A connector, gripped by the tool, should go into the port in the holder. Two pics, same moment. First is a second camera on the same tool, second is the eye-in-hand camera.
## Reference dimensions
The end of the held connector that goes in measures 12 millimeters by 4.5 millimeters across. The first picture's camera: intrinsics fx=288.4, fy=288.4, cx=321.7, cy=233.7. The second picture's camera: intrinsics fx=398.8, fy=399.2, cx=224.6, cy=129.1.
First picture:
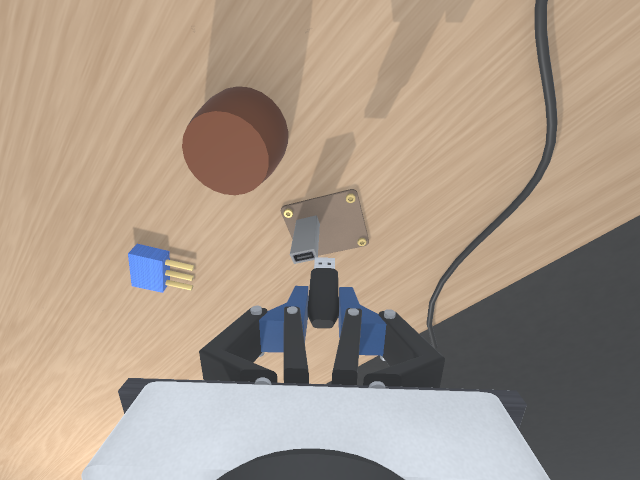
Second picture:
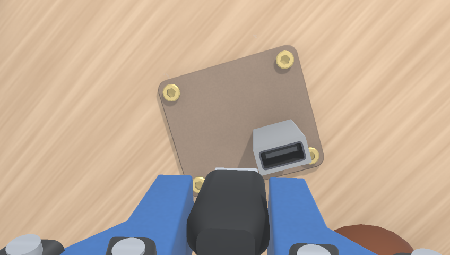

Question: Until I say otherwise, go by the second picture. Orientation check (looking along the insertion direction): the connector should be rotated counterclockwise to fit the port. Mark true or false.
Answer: True
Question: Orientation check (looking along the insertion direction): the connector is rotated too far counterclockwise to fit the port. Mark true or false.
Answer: False
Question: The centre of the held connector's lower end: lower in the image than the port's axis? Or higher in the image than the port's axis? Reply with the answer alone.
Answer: lower
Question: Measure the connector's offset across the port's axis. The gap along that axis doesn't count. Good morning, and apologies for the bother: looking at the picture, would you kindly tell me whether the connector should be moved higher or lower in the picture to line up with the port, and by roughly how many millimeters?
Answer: Higher, by 4.1 mm
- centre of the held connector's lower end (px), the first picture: (324, 260)
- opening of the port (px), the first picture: (303, 256)
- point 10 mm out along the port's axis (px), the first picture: (302, 267)
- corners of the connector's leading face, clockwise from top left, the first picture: (314, 257), (335, 257), (334, 263), (314, 262)
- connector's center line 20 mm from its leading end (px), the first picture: (324, 284)
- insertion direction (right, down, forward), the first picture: [0.03, -0.57, 0.82]
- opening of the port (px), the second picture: (282, 155)
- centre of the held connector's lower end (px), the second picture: (236, 175)
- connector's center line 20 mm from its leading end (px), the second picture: (233, 197)
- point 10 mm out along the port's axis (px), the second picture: (285, 163)
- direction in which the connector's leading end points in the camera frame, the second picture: [0.07, -0.15, 0.99]
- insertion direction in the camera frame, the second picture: [0.07, -0.15, 0.99]
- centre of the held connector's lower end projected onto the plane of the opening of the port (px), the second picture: (237, 168)
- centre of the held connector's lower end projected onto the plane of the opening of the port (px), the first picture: (325, 251)
